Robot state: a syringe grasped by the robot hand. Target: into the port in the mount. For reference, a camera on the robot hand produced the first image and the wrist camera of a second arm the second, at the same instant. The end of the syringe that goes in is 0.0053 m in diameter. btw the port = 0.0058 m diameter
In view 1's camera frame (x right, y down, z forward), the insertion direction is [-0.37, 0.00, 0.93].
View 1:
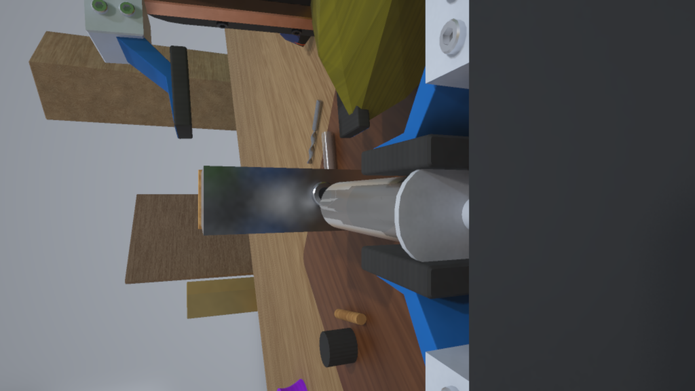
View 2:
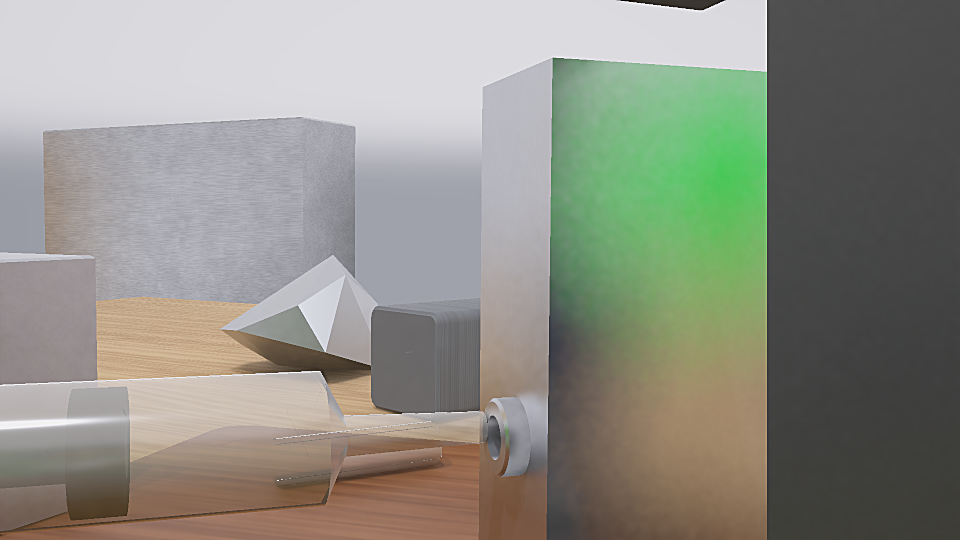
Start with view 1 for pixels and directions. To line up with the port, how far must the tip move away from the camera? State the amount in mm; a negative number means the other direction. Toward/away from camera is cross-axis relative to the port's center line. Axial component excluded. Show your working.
View 1: tip at [324, 204], port at [325, 194]
View 2: tip at [482, 427], port at [493, 437]
Let g be the gap along the axis, d the offset away from view 1's camera, and s the offset downward in view 1
s ≈ 4.2 mm
In view 1 it looks -0.5 mm out along the axis: 0.31 g + 0.95 d - 0.04 s = -0.5
In view 2 it looks 1.4 mm out along the axis: 0.95 g + 0.09 d + 0.3 s = 1.4
Solving: g = 0.2 mm, d = -0.4 mm
Answer: 0.4
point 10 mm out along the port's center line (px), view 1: [332, 194]
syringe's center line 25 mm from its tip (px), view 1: [345, 205]
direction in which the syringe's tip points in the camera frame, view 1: [-0.37, 0.00, 0.93]
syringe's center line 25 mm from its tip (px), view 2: [297, 439]
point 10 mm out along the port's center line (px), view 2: [420, 442]
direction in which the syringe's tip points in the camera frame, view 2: [0.95, -0.01, 0.31]
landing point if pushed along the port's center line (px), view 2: [483, 426]
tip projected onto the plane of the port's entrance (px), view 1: [324, 204]
